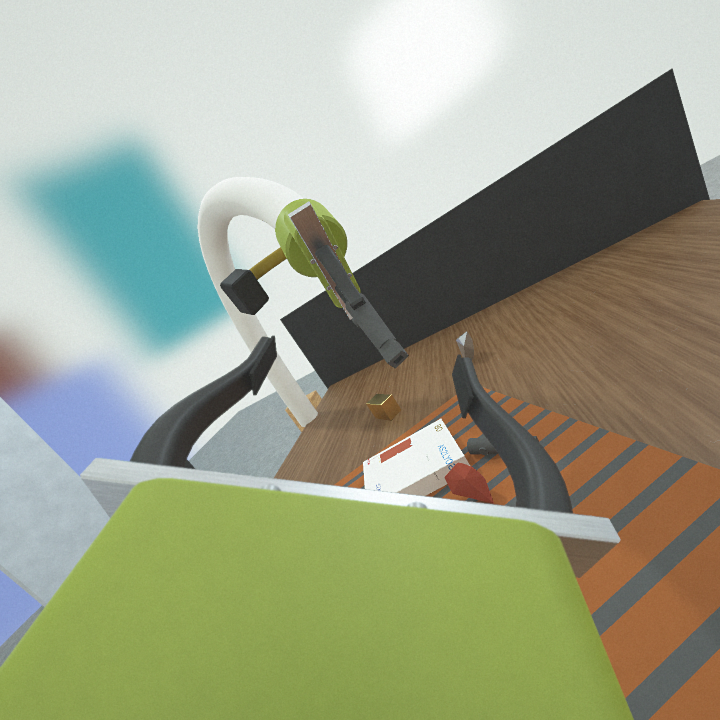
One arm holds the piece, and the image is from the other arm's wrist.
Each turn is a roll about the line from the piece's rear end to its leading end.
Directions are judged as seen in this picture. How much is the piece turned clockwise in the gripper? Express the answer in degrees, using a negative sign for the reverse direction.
-18
